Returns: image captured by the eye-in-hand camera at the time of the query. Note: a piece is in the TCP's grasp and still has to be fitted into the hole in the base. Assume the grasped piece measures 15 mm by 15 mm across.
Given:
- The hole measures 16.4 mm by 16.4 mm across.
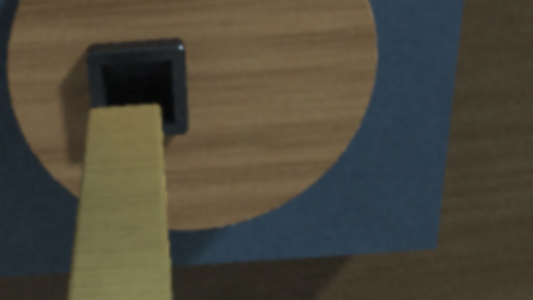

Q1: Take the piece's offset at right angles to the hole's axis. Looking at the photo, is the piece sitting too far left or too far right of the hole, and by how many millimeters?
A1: Too far left, 3.0 mm
